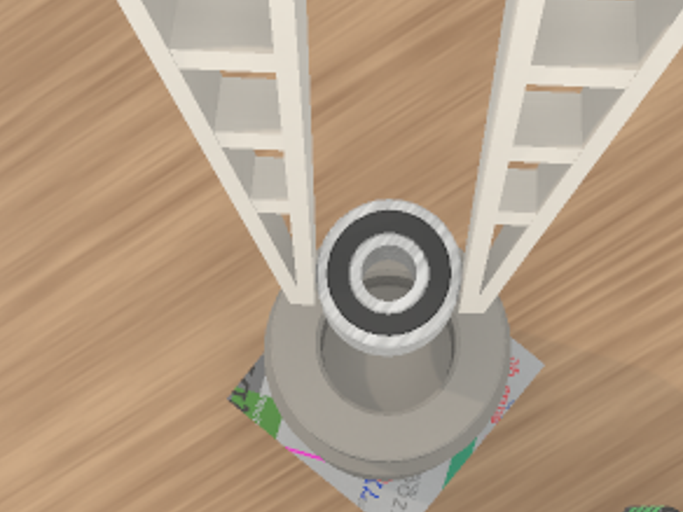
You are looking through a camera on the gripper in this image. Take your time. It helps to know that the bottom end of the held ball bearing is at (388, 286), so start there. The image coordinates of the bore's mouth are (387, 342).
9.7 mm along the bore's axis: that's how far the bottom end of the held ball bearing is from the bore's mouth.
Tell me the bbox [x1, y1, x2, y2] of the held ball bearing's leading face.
[319, 216, 457, 356]

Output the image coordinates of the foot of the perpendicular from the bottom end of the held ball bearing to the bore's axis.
(388, 331)

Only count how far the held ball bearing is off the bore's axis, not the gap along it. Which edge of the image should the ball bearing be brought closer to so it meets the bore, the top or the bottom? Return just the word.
bottom

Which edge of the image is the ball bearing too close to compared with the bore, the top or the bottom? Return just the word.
top
